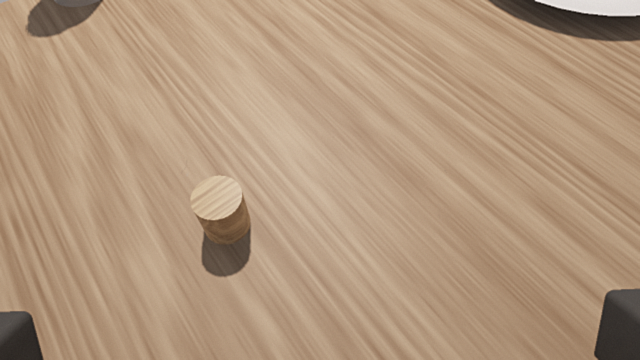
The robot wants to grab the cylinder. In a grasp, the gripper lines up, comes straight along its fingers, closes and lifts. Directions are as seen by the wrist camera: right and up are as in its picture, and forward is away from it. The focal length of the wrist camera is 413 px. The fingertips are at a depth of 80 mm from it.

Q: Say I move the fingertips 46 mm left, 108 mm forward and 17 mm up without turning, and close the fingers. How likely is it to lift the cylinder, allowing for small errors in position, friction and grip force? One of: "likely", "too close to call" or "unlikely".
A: likely
